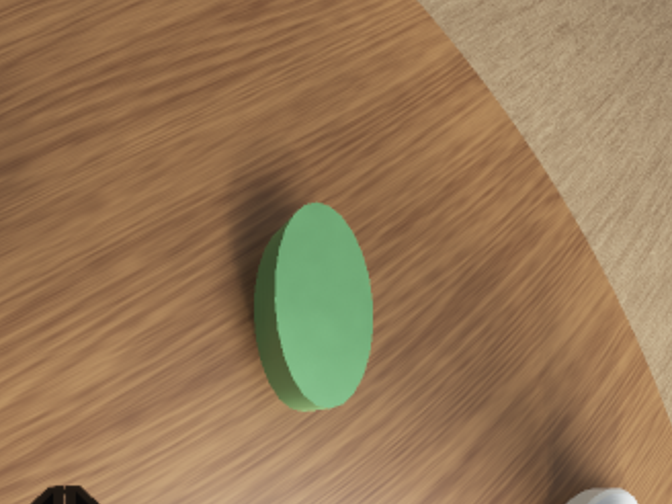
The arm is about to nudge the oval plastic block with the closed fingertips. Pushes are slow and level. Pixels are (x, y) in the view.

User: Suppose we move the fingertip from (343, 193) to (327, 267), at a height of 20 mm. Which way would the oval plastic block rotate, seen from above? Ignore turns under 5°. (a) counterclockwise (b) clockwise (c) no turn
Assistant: c

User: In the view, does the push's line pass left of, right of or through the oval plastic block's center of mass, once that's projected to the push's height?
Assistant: Through it

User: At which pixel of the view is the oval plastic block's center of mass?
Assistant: (312, 308)

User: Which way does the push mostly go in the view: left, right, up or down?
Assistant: down
